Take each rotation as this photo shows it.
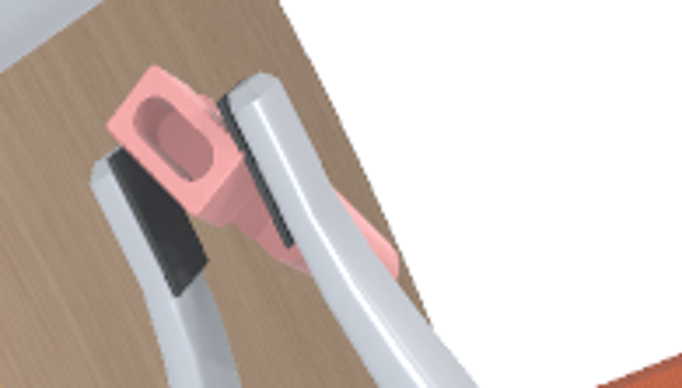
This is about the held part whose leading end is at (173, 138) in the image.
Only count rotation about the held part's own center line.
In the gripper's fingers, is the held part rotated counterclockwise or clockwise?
counterclockwise
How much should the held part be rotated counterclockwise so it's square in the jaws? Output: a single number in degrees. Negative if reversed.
-28
